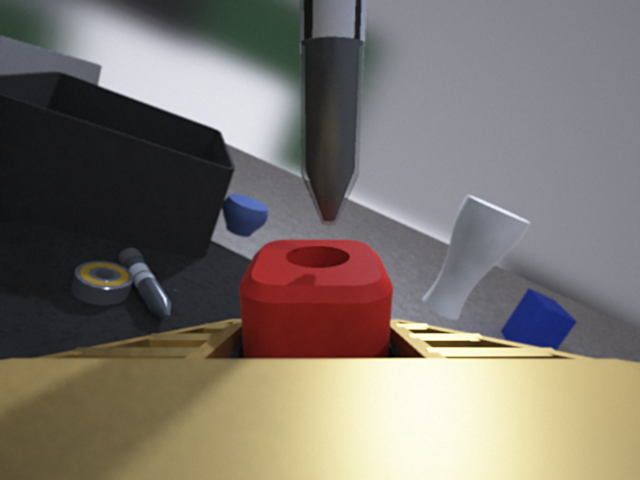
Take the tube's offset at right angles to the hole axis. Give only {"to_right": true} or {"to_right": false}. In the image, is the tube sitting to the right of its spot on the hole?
{"to_right": true}

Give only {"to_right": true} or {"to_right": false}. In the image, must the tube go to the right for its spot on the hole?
{"to_right": false}
